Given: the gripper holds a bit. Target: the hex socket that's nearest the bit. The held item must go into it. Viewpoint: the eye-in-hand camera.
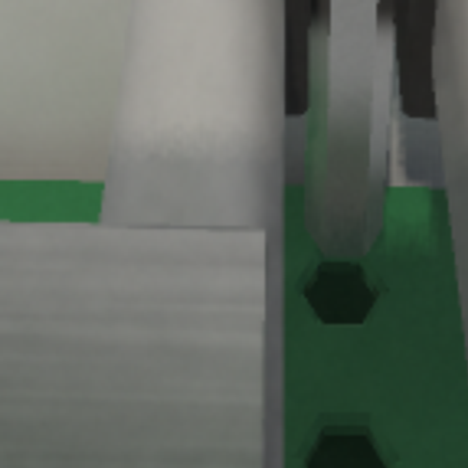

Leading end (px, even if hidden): [343, 230]
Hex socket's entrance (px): [341, 288]
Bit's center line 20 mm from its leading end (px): [347, 111]
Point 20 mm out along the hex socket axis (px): [345, 178]
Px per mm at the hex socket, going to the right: 8.5

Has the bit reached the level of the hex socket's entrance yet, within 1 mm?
No
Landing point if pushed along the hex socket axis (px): [340, 286]
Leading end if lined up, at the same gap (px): [343, 231]

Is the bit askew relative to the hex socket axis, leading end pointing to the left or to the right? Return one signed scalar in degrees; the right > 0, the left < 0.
0

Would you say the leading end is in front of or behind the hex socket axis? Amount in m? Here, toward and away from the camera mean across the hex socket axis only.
0.0001 m behind
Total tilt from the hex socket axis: 0°
